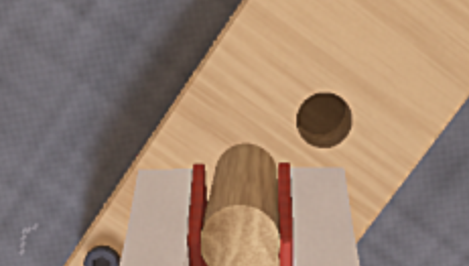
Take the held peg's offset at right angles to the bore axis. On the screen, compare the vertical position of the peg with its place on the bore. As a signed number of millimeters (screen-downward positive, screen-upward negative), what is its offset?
+3.3 mm

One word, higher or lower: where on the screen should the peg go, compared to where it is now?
higher

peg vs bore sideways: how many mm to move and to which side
13.2 mm, right

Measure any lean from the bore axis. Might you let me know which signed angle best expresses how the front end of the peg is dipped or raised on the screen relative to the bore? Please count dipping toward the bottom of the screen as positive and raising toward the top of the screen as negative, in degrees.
-2°
